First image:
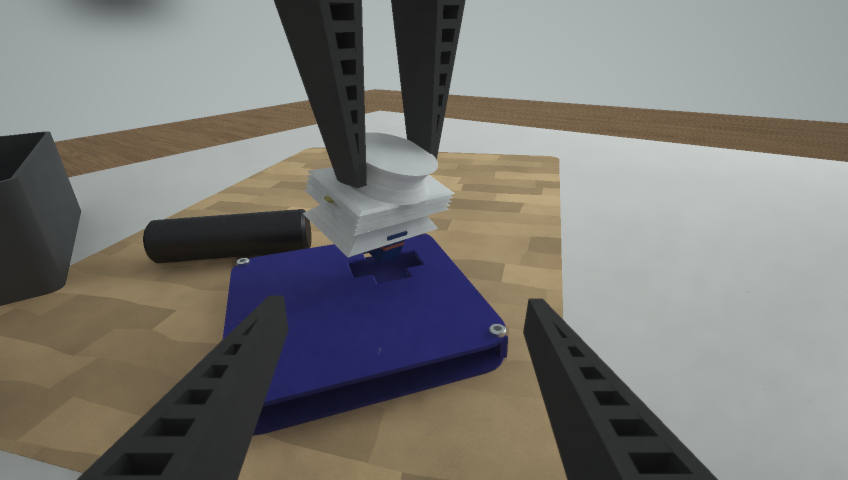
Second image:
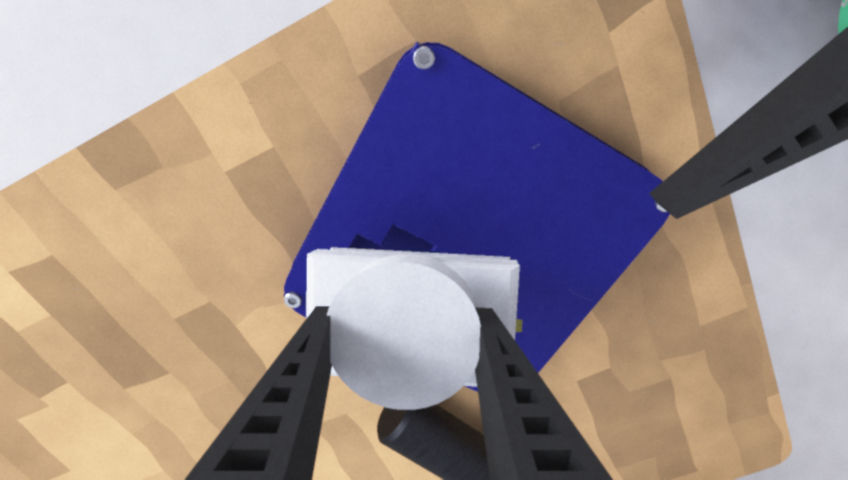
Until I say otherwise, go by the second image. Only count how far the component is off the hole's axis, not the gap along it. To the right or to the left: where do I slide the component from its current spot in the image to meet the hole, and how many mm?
To the left, 10 mm
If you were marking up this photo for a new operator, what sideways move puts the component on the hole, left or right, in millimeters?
Left, 10 mm
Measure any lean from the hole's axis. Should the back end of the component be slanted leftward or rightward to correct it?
It should be slanted rightward.
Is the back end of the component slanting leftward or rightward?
It slants leftward.
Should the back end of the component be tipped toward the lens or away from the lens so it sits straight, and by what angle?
Away from the lens, 19.6°
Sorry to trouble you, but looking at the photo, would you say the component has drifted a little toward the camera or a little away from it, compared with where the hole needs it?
toward
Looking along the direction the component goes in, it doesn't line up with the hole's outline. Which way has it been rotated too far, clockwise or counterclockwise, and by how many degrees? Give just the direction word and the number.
counterclockwise 28.0
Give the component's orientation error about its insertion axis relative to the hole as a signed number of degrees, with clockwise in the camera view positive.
-28.0°
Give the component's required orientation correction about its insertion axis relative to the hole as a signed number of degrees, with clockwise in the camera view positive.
28.0°
